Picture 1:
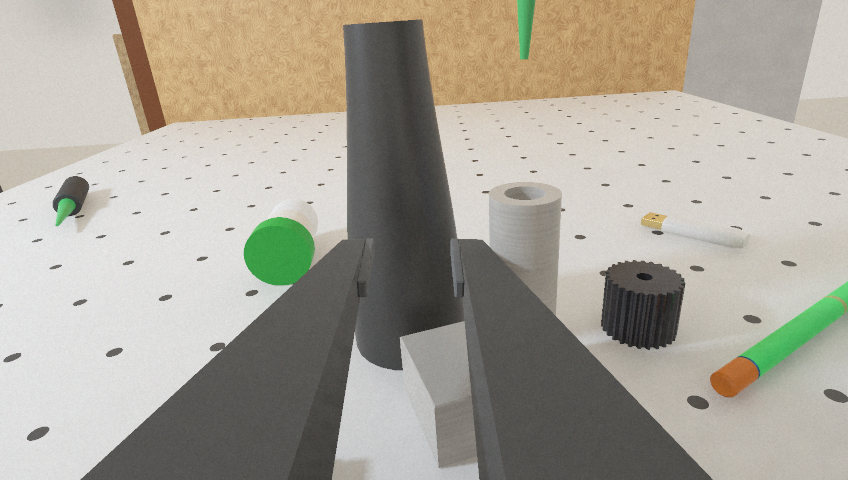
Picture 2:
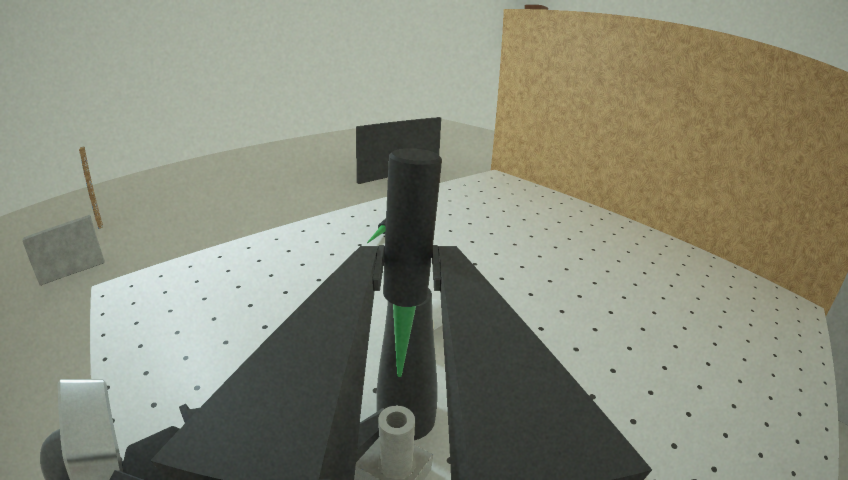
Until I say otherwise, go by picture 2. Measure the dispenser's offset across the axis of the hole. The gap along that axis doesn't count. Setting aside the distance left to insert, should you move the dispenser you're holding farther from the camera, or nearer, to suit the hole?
Nearer

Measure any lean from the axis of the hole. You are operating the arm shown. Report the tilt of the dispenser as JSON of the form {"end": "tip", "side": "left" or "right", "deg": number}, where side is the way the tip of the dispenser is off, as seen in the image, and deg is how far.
{"end": "tip", "side": "left", "deg": 2}

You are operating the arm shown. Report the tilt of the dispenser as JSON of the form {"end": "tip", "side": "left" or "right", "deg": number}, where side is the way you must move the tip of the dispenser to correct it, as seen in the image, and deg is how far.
{"end": "tip", "side": "right", "deg": 2}

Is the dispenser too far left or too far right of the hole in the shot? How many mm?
Right, 1.3 mm

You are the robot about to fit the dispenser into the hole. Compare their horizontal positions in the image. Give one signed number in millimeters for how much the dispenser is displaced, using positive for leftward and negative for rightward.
-1.3 mm
